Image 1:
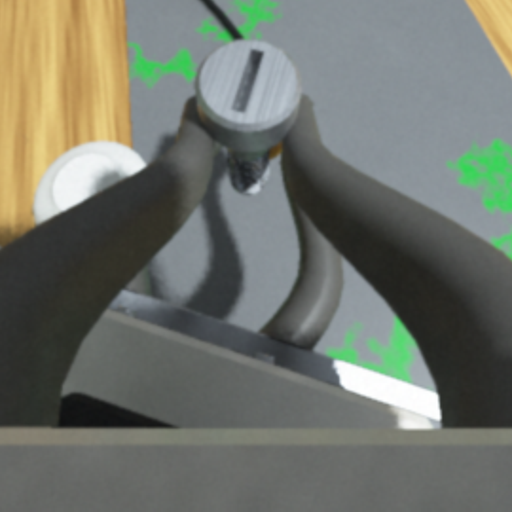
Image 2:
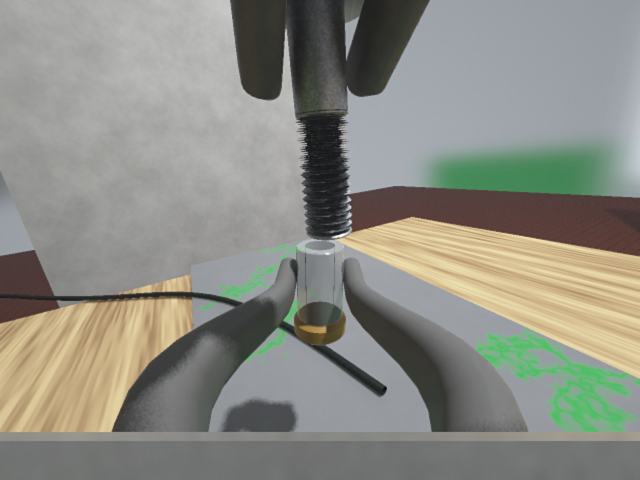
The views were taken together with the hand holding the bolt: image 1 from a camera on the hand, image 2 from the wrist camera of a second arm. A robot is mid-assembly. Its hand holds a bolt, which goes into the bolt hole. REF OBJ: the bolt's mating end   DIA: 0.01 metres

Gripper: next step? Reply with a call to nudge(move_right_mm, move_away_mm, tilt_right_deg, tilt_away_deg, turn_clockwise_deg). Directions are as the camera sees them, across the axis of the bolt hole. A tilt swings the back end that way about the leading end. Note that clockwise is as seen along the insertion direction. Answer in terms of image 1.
nudge(0.4, 37.3, 4, 3, 0)
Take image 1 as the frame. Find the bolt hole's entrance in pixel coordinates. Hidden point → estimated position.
(269, 88)
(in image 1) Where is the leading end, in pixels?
(248, 177)
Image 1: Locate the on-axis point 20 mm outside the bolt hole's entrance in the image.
(277, 52)
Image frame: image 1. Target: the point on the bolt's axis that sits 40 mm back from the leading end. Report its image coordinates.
(248, 102)
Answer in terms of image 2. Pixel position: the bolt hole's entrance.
(320, 245)
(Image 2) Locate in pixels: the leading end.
(329, 232)
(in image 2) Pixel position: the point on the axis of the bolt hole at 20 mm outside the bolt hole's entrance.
(320, 189)
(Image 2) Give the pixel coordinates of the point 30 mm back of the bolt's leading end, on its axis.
(318, 69)
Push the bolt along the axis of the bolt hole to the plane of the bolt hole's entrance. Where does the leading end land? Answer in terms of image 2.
(328, 296)
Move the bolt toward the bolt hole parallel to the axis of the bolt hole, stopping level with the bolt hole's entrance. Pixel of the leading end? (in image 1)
(243, 197)
